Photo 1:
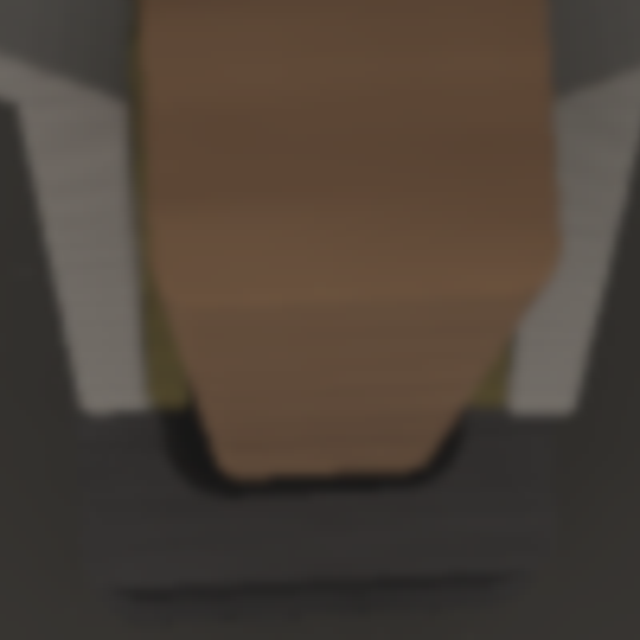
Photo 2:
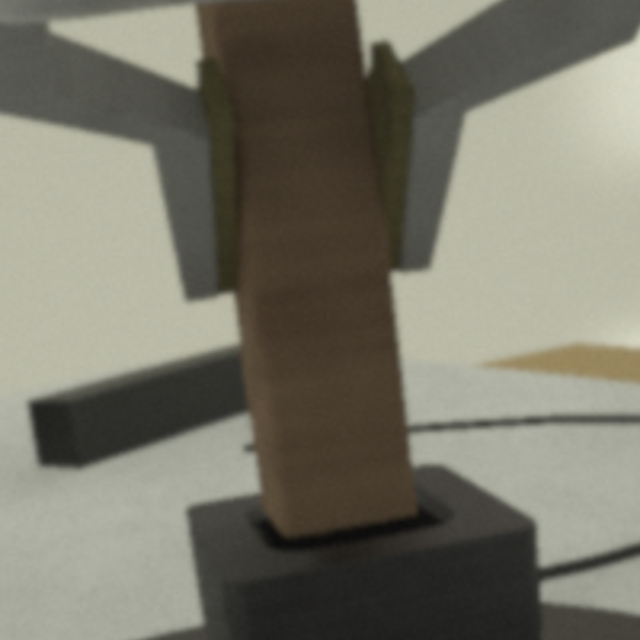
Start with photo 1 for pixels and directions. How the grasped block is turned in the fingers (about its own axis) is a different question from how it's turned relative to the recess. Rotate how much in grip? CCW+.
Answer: -2.8°
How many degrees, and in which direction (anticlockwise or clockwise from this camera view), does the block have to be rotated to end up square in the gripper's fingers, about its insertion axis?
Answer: 2.8°, clockwise
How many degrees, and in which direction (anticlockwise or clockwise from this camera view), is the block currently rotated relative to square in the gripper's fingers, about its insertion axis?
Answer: 2.8°, anticlockwise
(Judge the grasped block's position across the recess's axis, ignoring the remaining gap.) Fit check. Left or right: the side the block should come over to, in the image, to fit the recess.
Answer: Left
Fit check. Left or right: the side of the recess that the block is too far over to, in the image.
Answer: Right
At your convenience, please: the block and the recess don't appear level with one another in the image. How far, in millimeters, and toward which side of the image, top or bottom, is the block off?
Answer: Toward the bottom, 1.8 mm
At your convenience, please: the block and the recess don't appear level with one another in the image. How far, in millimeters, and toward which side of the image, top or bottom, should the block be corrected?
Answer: Toward the top, 1.8 mm
